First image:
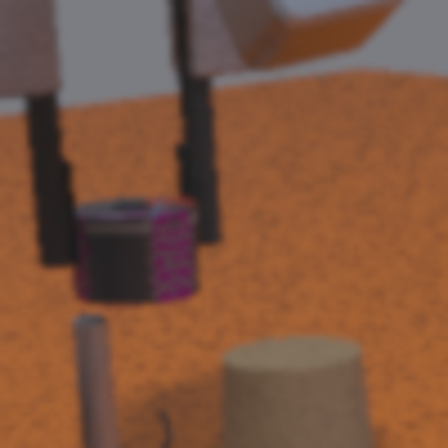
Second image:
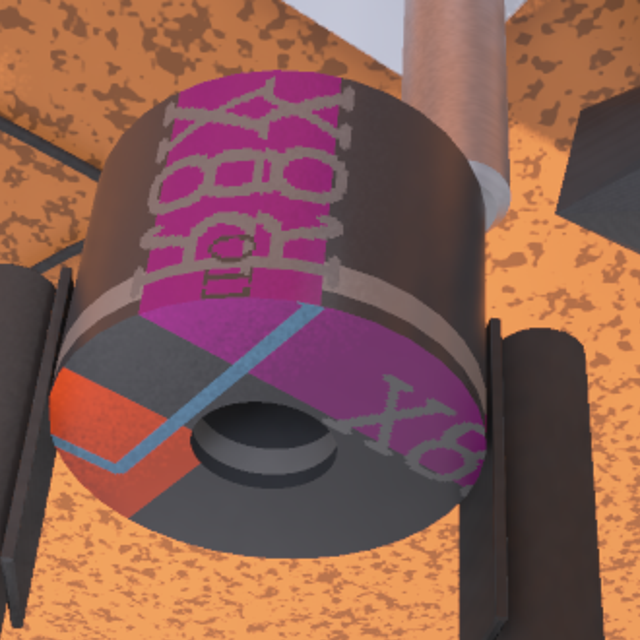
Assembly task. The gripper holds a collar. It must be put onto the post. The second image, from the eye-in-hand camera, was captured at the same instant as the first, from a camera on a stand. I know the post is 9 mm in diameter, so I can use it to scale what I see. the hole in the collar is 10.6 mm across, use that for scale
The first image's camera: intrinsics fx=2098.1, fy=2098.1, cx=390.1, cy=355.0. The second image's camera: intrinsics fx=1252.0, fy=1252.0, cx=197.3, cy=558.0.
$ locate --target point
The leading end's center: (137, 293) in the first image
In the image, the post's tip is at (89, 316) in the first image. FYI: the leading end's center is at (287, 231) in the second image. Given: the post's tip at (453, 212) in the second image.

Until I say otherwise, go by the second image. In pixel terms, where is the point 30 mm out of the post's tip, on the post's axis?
(453, 525)

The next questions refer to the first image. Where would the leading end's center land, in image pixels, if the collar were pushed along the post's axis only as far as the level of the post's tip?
(138, 307)

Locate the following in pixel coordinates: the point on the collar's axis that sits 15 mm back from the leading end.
(133, 232)

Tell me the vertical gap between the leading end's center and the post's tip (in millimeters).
3.6

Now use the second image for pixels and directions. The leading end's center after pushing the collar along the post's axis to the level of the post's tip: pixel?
(290, 199)

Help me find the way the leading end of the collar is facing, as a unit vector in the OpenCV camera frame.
[0.12, -0.86, 0.50]

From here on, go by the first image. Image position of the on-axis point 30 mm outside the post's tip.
(79, 193)

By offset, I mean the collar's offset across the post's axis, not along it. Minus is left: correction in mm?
-12.0 mm

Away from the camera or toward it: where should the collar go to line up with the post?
Toward it

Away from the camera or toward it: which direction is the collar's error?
Away from the camera.
